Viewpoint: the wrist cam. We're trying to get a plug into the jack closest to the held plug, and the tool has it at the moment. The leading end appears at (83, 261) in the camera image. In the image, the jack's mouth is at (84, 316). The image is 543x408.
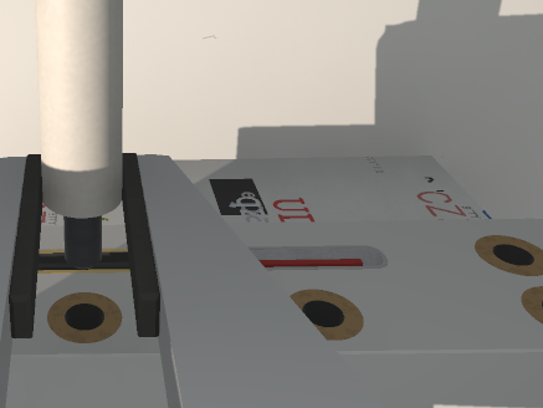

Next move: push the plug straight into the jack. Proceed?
Yes. It's lined up and straight, so slide it straight in.
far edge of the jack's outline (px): (84, 303)
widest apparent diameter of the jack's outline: 40 px
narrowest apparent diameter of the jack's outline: 27 px
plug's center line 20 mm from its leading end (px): (81, 139)
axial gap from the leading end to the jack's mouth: 10.3 mm
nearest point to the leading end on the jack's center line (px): (83, 260)
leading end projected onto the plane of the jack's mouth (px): (84, 317)
